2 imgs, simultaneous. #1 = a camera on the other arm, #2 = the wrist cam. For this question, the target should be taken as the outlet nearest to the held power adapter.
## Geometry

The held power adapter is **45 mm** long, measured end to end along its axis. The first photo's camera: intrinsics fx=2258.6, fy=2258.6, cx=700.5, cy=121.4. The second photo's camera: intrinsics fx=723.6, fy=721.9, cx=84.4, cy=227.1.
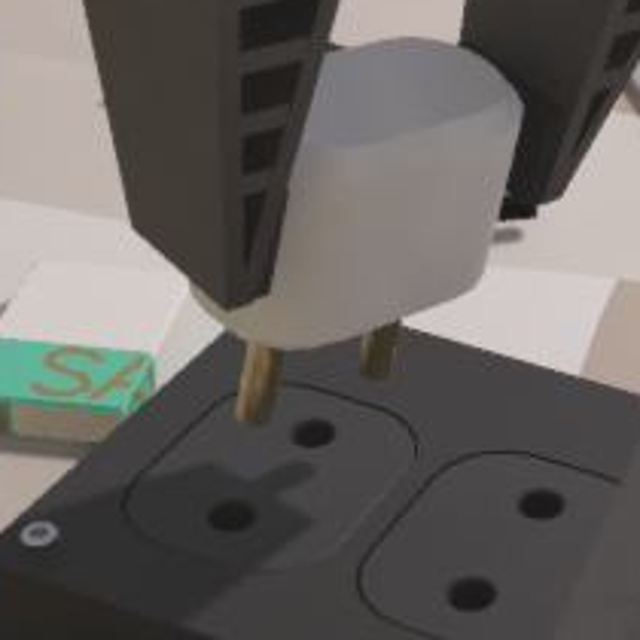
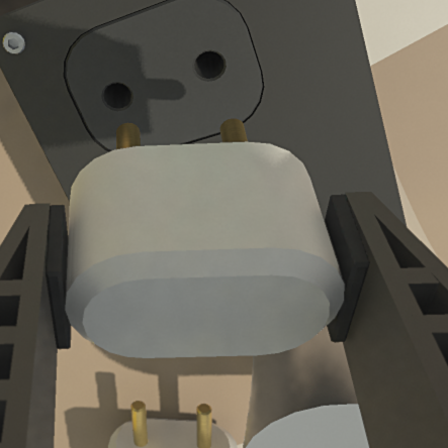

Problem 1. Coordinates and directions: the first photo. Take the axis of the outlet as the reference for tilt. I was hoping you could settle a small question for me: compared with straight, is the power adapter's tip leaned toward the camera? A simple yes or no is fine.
No
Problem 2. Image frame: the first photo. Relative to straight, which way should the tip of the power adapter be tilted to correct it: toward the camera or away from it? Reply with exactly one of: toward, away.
toward
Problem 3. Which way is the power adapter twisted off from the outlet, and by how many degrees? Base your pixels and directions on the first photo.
Clockwise, 21°
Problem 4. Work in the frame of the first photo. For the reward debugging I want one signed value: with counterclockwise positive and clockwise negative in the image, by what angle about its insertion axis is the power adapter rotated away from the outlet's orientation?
-21°
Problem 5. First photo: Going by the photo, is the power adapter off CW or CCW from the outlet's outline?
It's off 21° CW.
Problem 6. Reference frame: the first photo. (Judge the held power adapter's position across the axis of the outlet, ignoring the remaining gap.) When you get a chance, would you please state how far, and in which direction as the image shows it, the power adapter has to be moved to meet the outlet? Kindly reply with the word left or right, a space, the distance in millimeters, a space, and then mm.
left 5.3 mm
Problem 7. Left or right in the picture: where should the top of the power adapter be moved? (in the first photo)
Left
